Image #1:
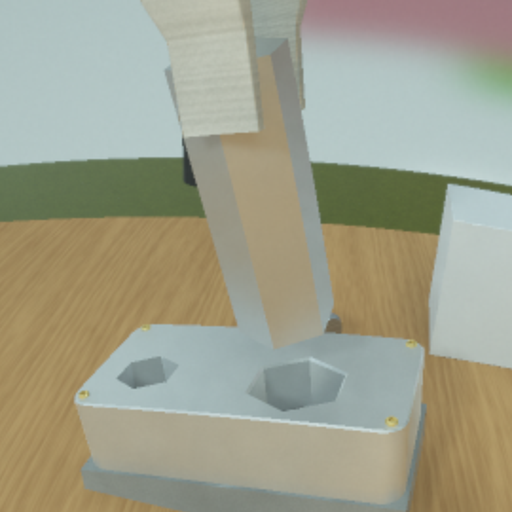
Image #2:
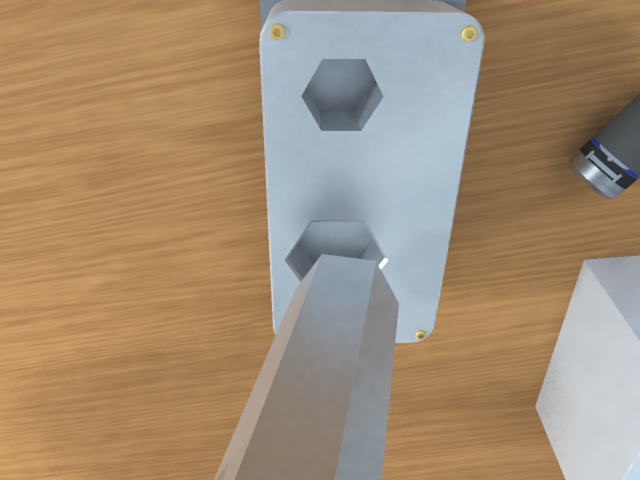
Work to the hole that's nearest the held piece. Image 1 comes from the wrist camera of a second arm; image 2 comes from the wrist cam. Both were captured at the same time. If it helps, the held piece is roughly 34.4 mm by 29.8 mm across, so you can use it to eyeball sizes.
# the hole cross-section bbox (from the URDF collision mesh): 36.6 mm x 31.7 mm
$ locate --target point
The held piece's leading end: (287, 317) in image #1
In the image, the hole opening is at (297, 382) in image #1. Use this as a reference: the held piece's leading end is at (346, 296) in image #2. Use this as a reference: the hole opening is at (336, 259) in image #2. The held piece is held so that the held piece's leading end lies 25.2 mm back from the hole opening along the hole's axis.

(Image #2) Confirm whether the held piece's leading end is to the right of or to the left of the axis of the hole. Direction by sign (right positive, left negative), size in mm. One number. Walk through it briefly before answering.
Tip at (346, 296), hole at (336, 259)
Gap along the axis ≈ 25.2 mm
Pushed straight in, it lands at (341, 254)
Its miss has a component of 5.5 px right
Scale that way ≈ 2.68 px/mm
Offset = 5.5 / 2.68 = 2.1 mm
Answer: 2.1
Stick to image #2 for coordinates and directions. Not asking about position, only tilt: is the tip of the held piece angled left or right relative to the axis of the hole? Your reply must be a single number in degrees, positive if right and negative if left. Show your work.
Tip at (346, 296)
50 mm back along its center line: (315, 414)
If it were straight, that would be at (361, 424)
The difference has a component of 44.2 px left
At about 4.14 px/mm, that's 44.2 / 4.14 = 10.7 mm
Its tail end leans asin(10.7 / 50) = 12° that way, so its tip points right
Answer: 12
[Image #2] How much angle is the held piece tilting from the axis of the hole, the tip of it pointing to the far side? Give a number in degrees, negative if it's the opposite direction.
4
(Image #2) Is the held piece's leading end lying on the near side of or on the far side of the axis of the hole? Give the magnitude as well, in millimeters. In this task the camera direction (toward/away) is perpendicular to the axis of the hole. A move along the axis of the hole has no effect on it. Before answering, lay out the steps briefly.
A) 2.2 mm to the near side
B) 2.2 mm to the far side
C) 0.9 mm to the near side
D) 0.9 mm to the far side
Image #2: tip at (346, 296), hole at (336, 259)
Image #1: tip at (287, 317), hole at (297, 382)
Let g be the gap along the axis, d the offset away from image #2's camera, and s the offset to the right in image #2
s ≈ 2.1 mm
In image #2 it looks 12.2 mm out along the axis: 0.56 g + 0.83 d - 0.01 s = 12.2
In image #1 it looks 22.9 mm out along the axis: 0.86 g - 0.09 d + 0.51 s = 22.9
Solving: g = 25.1 mm, d = -2.2 mm
Answer: A
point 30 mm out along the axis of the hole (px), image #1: (292, 307)
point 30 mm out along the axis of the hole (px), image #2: (341, 311)
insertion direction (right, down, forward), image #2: [-0.03, -0.53, 0.85]
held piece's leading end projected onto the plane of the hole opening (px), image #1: (291, 379)
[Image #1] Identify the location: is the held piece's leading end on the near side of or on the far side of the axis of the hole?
far side
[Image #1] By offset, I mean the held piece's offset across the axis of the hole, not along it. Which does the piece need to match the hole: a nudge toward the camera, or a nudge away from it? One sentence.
It needs a nudge toward the camera.
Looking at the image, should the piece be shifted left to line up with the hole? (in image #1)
No
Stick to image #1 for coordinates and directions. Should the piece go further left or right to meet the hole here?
right
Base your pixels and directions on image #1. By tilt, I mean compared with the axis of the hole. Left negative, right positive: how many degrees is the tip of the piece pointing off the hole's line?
7°
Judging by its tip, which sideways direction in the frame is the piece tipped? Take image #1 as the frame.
Right
